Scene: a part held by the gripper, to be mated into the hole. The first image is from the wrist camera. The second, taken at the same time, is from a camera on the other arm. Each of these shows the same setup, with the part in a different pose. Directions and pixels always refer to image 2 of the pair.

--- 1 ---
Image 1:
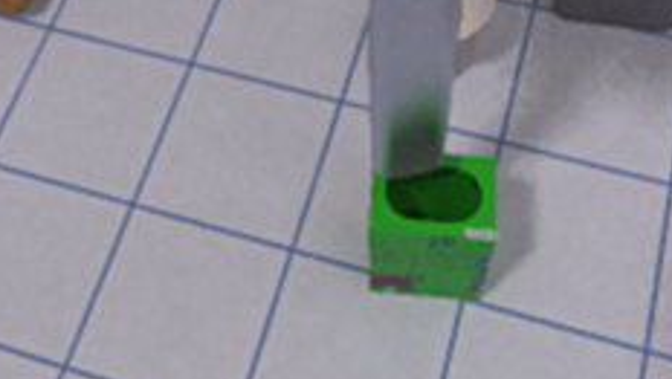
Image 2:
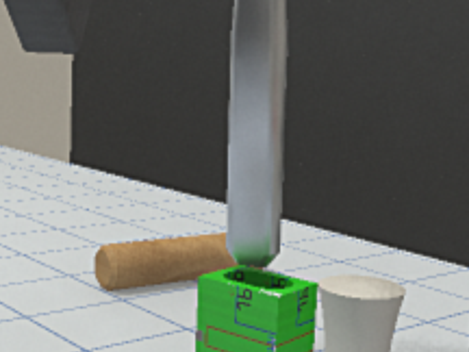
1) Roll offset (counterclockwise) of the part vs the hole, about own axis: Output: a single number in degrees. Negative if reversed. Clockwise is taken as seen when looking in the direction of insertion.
16
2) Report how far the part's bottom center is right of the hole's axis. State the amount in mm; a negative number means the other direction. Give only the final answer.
-2

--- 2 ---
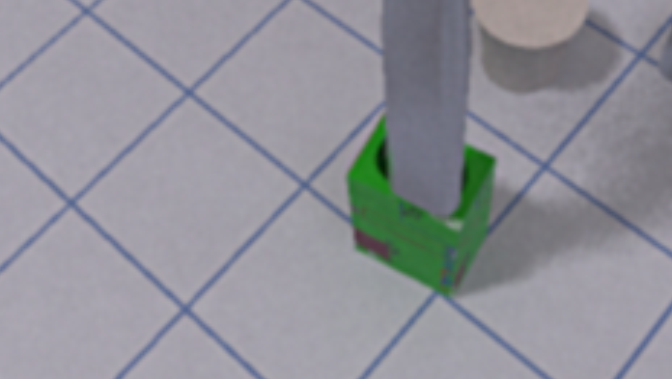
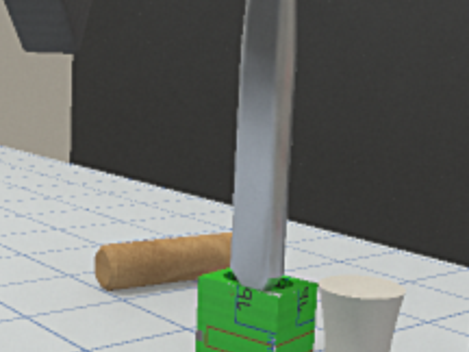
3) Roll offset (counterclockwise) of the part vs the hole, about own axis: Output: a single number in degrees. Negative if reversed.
-1
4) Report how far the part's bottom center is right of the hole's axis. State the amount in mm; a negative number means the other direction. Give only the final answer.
0

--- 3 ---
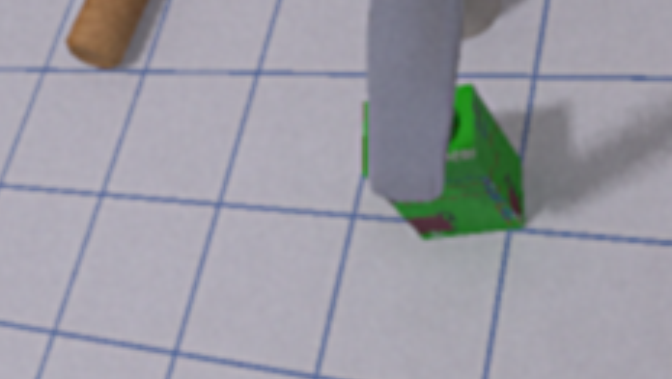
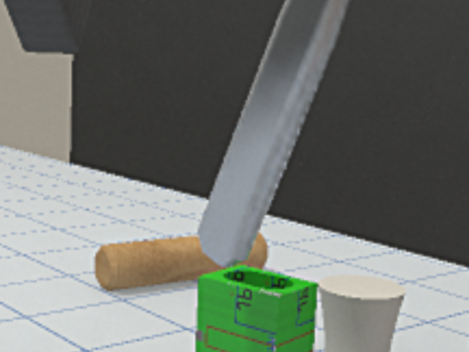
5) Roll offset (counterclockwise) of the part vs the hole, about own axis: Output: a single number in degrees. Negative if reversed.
-3
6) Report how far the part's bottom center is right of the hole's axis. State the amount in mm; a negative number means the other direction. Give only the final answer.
-11

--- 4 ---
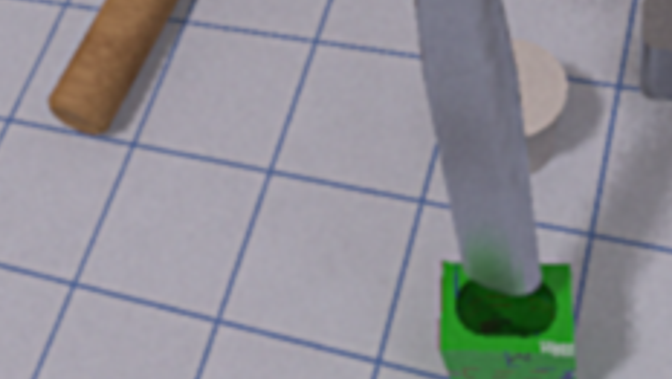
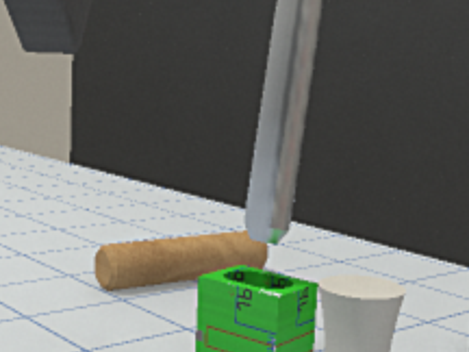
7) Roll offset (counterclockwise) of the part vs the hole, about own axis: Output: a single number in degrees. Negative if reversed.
-19
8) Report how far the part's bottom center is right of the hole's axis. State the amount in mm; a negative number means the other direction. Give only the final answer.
1

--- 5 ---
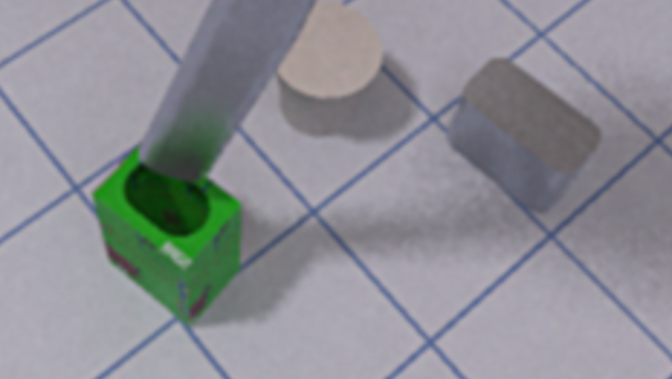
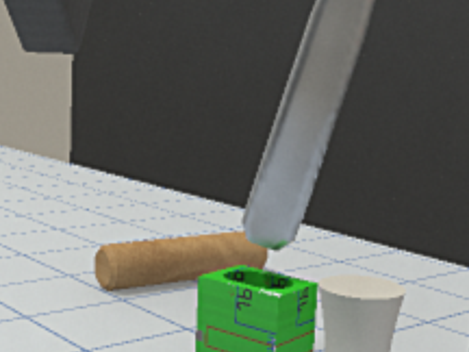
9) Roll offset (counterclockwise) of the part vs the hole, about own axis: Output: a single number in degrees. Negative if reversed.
28
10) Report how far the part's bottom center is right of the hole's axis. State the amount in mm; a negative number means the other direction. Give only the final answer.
1

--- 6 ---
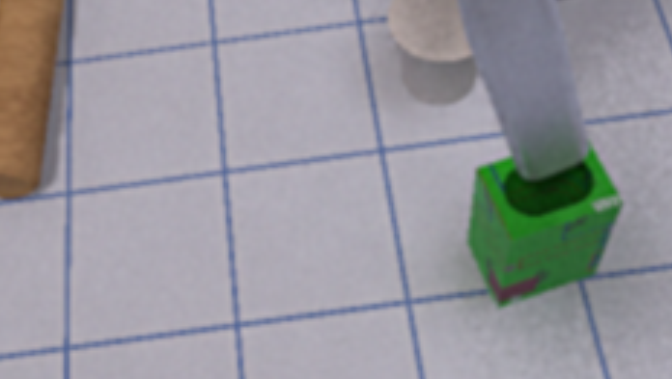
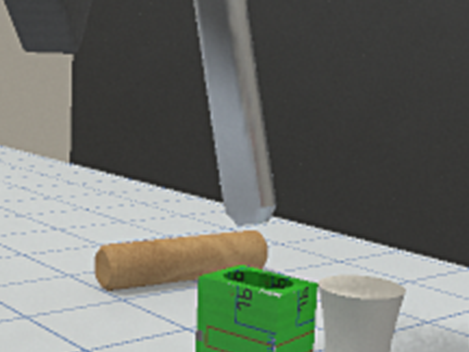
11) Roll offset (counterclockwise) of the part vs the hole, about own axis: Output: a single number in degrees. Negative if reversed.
-1
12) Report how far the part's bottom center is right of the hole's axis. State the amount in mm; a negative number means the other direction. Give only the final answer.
-2
